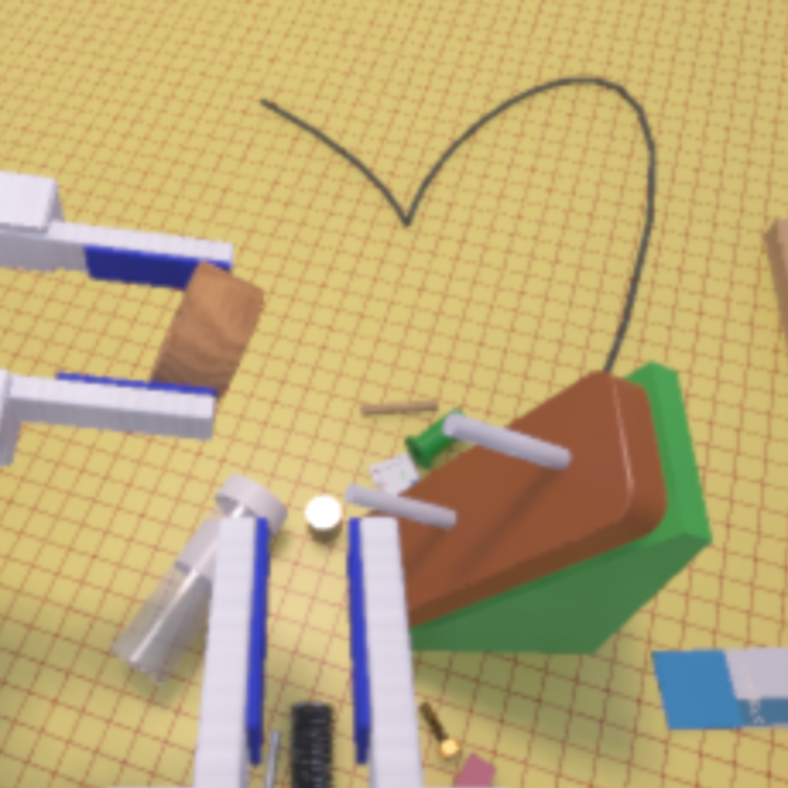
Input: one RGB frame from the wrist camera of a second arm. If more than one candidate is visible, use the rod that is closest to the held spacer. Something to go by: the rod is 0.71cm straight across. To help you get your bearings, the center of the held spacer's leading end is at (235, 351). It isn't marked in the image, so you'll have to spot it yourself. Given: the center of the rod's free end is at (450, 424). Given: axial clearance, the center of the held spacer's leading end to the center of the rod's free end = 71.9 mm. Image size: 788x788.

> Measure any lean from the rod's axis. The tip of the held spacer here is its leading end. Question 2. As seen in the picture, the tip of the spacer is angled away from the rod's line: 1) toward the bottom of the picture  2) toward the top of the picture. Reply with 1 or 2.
1
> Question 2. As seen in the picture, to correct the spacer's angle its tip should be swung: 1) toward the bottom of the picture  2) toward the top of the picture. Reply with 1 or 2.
2
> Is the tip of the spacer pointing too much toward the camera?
Yes
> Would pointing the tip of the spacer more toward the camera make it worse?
Yes
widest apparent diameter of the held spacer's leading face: 134 px
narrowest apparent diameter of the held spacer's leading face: 18 px
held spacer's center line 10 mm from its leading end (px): (200, 335)
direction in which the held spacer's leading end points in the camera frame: [0.89, 0.39, 0.26]
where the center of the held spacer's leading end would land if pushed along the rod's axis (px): (454, 421)
